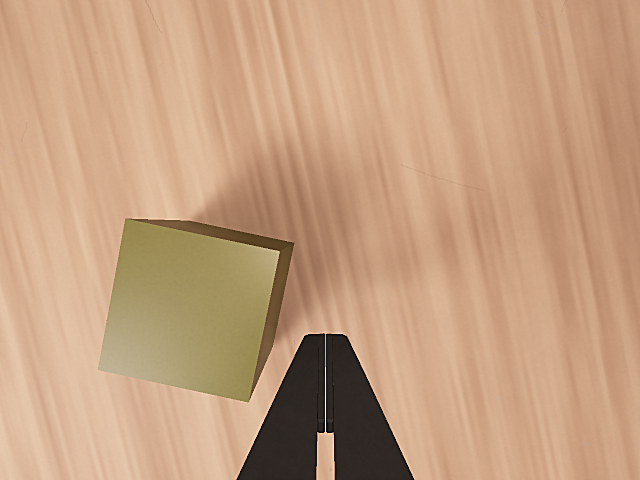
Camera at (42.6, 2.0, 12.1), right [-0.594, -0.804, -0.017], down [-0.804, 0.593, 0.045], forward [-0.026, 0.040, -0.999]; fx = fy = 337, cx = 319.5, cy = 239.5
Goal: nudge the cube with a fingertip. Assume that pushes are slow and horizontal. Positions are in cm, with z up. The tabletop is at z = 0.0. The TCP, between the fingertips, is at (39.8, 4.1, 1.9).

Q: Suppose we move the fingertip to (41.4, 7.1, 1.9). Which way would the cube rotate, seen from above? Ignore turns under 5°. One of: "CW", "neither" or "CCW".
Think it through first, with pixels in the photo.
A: The push goes from (325, 338) to (217, 354).
In the photo, it goes mostly left.
The center of mass is at (213, 295).
The push's line passes below the center of mass.
Pushing left, below the center of mass, turns it clockwise.
Answer: CW

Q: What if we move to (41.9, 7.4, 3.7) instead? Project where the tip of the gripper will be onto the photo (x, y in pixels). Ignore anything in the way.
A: (175, 374)

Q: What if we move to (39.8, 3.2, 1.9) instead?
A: (348, 321)

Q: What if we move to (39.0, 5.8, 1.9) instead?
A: (298, 392)
